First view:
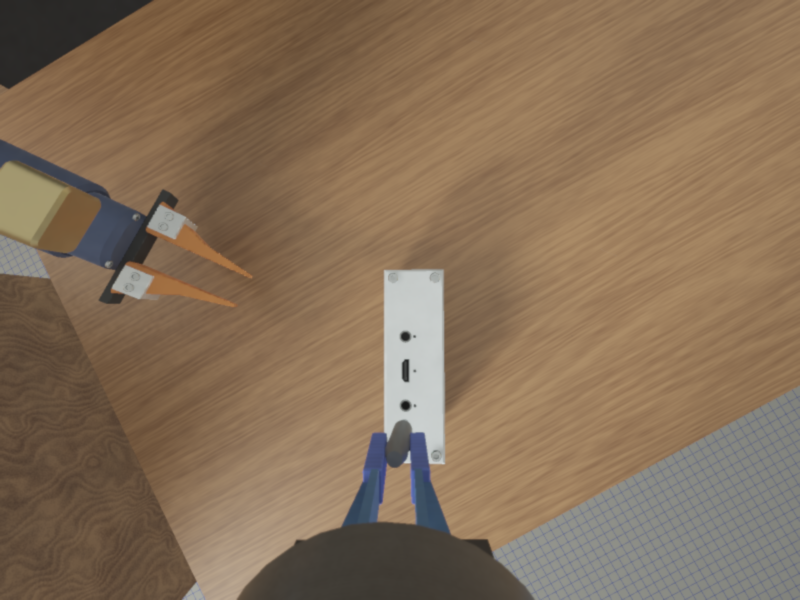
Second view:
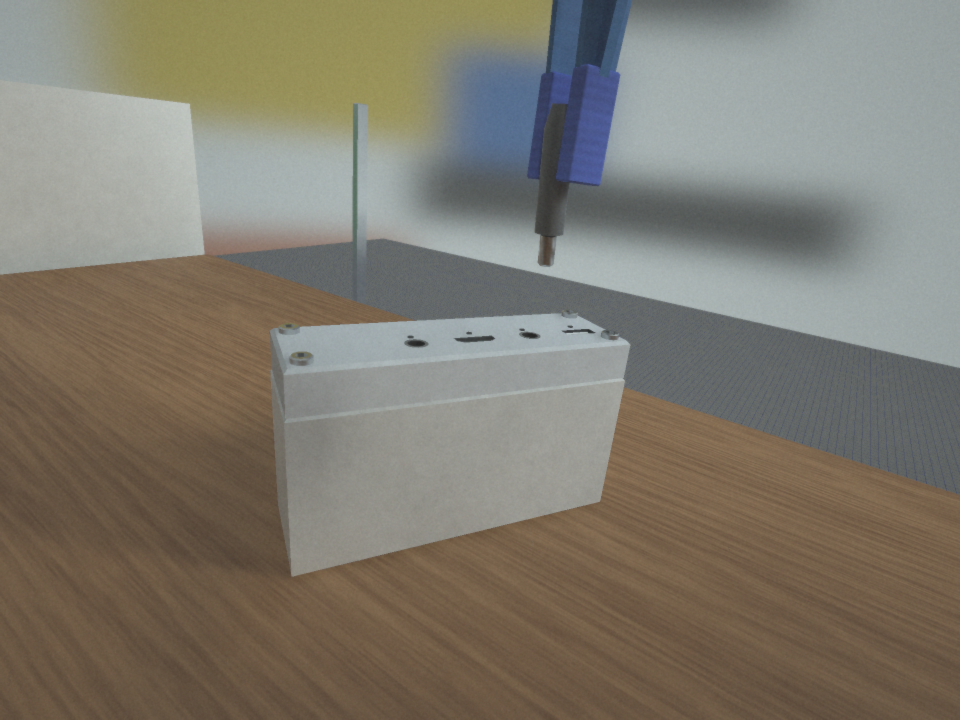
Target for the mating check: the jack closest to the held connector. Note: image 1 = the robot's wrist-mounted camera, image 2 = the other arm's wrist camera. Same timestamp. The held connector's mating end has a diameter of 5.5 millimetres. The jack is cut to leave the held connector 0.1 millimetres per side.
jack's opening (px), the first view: [405, 405]
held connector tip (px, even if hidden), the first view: [404, 423]
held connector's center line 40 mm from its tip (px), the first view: [397, 450]
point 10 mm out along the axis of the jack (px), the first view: [405, 410]
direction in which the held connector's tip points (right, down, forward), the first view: [0.10, 0.10, 0.99]
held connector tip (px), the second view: [545, 265]
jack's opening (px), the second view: [529, 335]
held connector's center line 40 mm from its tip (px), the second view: [558, 138]
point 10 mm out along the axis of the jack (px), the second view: [533, 308]
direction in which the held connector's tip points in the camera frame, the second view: [-0.05, 0.91, 0.42]
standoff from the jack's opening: 24.8 mm
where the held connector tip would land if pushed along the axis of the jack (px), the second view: [536, 334]
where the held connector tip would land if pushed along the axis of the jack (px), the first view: [406, 410]
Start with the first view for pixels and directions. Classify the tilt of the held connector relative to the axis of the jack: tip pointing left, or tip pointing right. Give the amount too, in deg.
right, 2.6°
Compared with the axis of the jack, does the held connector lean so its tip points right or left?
right
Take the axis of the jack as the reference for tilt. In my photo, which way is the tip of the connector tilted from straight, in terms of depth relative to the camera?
Away from the camera
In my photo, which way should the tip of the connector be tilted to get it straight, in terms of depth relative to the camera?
Toward the camera
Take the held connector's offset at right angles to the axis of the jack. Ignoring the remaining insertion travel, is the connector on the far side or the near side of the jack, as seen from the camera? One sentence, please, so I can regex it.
It is on the far side.
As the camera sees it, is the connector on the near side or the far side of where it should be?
the far side
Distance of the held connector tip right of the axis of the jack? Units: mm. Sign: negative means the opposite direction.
0.6
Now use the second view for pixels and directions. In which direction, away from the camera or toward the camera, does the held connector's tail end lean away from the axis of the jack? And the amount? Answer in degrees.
toward, 3.7°
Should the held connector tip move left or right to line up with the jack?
left
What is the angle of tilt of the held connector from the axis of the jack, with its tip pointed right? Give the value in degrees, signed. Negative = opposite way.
1.6
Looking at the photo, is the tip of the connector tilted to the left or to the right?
To the right.
